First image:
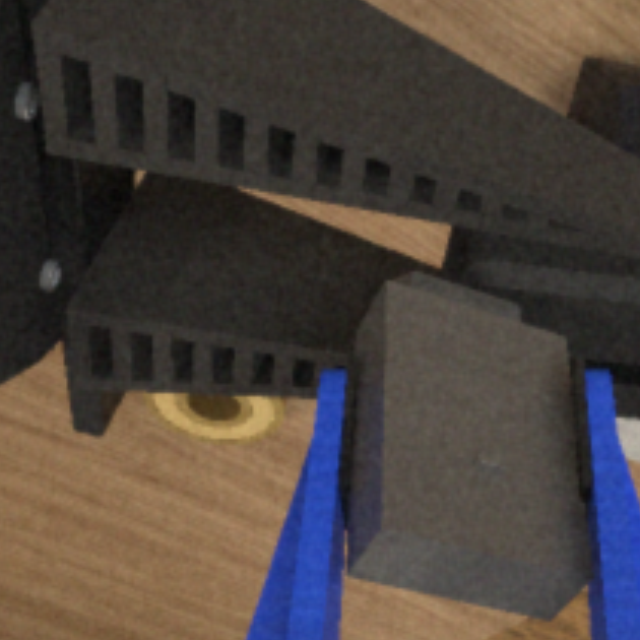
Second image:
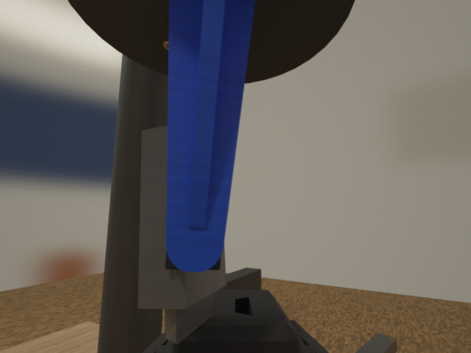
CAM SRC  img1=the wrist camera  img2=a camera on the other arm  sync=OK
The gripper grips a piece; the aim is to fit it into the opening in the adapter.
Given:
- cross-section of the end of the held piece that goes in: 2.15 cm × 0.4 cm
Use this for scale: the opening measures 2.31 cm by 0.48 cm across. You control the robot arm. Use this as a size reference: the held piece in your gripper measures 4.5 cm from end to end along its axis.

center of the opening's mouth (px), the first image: (592, 370)
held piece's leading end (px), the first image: (460, 296)
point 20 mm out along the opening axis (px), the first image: (603, 483)
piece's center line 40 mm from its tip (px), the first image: (469, 543)
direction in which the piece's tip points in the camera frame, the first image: [-0.04, -0.76, 0.65]
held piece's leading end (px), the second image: (190, 327)
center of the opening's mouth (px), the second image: (242, 305)
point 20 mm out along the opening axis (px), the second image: (242, 238)
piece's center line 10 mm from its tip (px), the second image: (189, 281)
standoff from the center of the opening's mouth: 0.3 mm
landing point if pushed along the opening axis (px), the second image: (189, 328)
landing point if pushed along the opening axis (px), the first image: (460, 295)

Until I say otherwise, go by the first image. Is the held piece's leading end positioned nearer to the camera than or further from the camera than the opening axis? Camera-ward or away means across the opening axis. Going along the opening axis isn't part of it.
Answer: nearer

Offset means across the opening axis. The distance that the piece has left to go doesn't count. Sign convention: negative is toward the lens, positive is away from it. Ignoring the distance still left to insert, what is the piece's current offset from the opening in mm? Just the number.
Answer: -18.2

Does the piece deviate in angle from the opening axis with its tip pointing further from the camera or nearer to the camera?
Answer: further

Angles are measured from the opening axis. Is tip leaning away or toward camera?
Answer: away

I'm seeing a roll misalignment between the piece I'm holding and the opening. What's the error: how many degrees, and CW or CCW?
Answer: 15° CW

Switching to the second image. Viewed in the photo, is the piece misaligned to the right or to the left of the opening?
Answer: Left

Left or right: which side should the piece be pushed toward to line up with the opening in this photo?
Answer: right
